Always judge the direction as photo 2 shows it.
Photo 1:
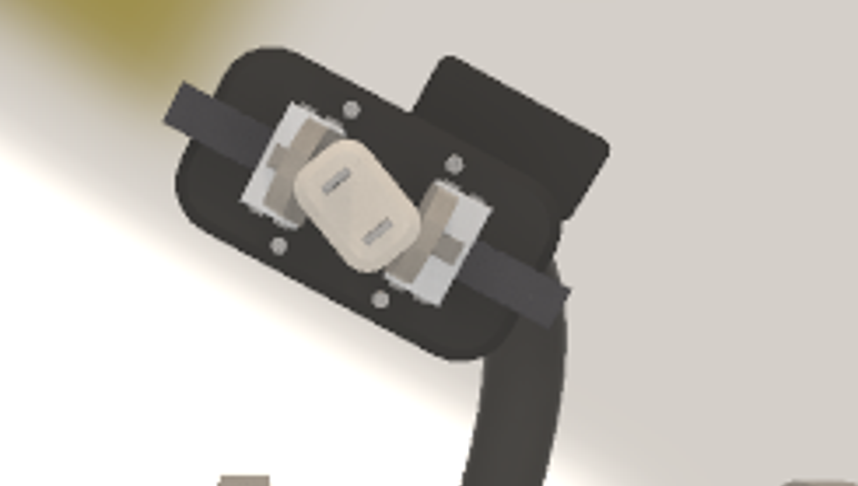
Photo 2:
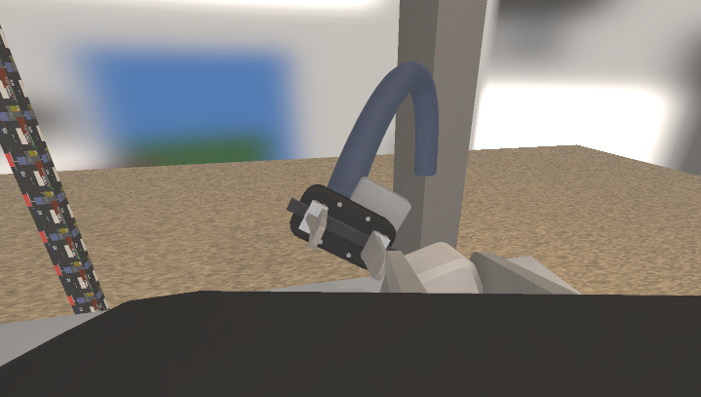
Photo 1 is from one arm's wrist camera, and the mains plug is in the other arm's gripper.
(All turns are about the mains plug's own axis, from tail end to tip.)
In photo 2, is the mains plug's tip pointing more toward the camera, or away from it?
Away

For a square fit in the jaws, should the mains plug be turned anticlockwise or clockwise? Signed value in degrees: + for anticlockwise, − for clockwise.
-22
